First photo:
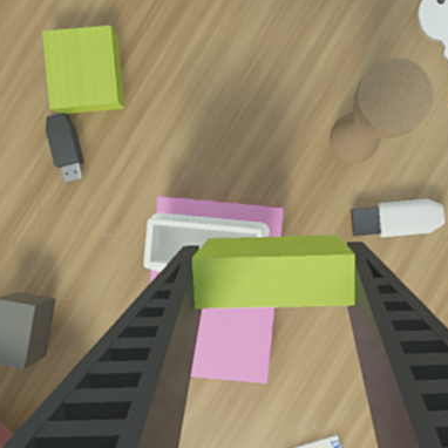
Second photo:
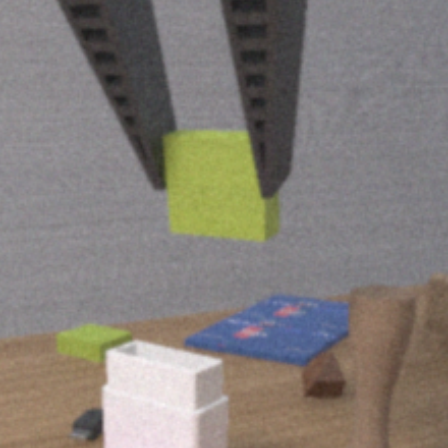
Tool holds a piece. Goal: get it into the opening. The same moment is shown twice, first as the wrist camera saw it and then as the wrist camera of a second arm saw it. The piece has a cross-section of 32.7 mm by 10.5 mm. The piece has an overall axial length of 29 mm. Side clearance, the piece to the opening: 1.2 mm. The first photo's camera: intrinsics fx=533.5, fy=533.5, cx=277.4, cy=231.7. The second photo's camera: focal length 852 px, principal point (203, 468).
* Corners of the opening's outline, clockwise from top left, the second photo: (112, 351), (136, 342), (216, 360), (193, 370)
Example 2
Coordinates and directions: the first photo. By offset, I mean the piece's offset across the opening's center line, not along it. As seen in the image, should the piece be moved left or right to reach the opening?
Left
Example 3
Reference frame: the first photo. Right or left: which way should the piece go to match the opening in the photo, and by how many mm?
Left, 23.3 mm
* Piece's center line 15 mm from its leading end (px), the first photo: (273, 268)
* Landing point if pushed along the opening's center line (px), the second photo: (222, 367)
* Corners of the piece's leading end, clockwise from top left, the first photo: (208, 237), (337, 234), (337, 275), (210, 278)
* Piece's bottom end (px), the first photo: (273, 256)
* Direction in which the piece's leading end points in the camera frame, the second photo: [0.06, 0.86, 0.51]
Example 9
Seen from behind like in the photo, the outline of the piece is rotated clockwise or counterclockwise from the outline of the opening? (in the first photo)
counterclockwise
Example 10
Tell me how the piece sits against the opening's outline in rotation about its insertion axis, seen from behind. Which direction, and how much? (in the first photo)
Counterclockwise, 7 degrees
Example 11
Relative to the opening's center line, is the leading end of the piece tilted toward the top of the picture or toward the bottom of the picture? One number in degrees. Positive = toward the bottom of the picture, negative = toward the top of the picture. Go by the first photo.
-7
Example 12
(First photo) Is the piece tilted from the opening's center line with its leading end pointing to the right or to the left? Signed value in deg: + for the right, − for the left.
0
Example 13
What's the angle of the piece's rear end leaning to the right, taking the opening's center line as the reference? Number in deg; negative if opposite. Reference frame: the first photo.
0
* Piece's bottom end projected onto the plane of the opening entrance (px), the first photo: (272, 249)
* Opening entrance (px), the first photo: (203, 248)
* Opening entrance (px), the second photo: (163, 355)
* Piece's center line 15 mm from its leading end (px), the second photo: (222, 182)
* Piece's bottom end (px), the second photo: (224, 232)
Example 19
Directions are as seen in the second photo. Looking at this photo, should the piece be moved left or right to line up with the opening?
It should be moved left.
